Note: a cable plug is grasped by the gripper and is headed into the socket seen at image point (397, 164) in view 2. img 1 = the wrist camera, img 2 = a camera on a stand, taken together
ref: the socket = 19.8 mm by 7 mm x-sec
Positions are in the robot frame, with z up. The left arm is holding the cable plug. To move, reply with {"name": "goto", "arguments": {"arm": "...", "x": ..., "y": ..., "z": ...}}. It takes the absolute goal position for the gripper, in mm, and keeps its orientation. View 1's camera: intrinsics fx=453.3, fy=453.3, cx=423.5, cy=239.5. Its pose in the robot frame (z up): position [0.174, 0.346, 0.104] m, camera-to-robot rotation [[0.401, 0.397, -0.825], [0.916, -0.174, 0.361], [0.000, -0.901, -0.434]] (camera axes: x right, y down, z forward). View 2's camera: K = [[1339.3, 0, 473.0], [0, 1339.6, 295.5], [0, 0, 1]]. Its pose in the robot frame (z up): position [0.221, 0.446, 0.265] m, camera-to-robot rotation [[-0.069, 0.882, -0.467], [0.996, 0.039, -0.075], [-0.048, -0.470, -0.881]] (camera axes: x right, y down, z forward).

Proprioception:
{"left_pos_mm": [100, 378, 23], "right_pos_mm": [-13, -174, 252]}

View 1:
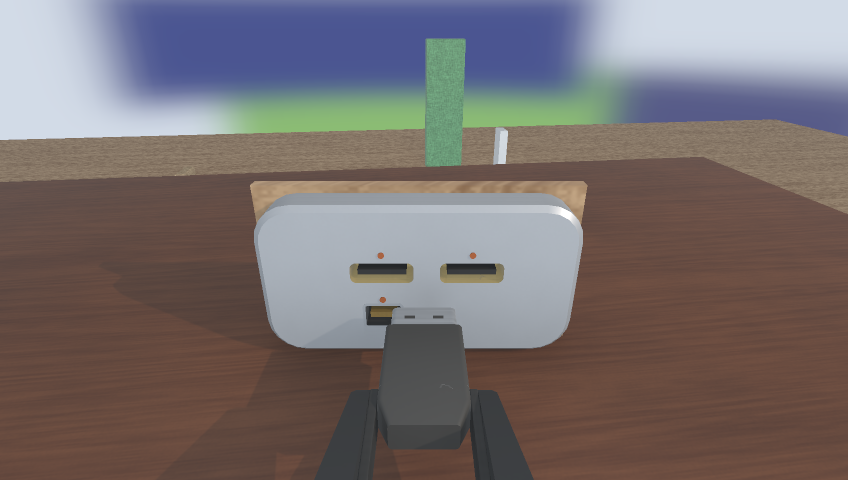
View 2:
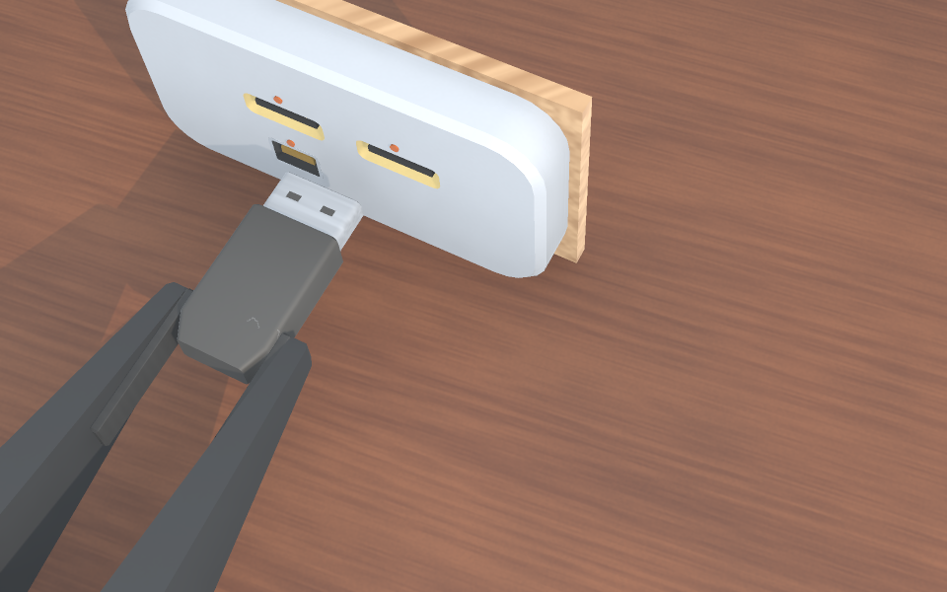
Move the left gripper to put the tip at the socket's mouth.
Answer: {"name": "goto", "arguments": {"arm": "left", "x": 99, "y": 395, "z": 33}}
